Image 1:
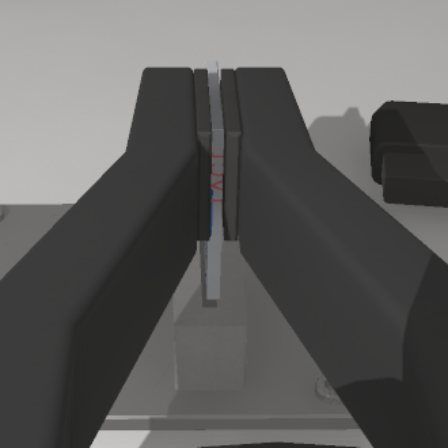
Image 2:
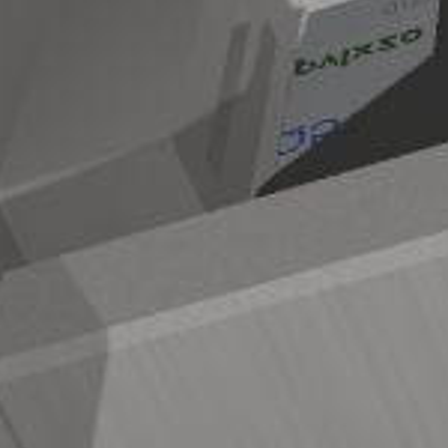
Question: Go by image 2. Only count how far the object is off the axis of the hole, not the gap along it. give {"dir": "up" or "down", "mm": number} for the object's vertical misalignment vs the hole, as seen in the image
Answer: {"dir": "down", "mm": 2.8}
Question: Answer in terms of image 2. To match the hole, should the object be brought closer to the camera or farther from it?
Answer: Farther
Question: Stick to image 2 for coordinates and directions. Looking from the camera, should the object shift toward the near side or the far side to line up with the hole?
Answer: Far side
